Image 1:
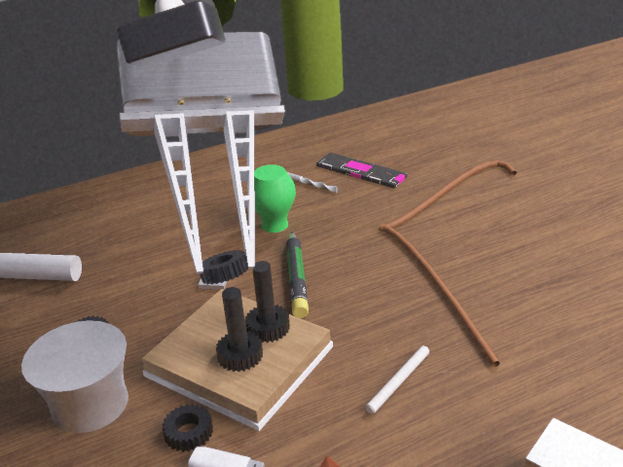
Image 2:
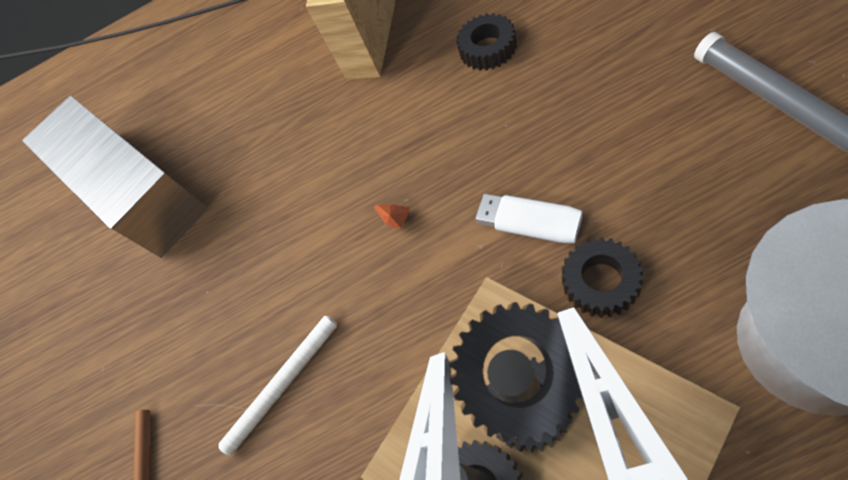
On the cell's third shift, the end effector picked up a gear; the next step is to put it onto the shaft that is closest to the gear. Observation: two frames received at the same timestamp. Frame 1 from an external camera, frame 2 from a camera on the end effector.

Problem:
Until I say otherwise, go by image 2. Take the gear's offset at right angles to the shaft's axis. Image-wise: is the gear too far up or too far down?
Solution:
Too far down
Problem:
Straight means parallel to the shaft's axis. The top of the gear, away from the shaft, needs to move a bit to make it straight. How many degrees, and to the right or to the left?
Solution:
12° to the left
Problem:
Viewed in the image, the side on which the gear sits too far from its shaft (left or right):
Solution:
Right
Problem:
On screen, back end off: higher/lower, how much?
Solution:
Lower, 16°
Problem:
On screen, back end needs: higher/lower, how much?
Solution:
Higher, 16°
